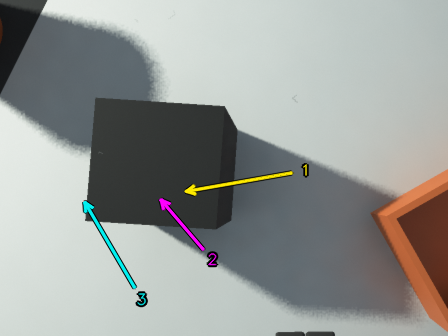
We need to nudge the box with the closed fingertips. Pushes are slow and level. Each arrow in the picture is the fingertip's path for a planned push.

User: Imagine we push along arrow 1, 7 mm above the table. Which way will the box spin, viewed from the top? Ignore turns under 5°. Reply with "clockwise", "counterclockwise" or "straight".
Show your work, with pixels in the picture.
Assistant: The push goes from [291, 173] to [186, 191].
In the picture, it goes mostly left.
The center of mass is at [173, 168]. Projected to the push's height, it's at [184, 171].
The push's line passes below the center of mass.
Pushing left, below the center of mass, turns it clockwise.
Answer: clockwise
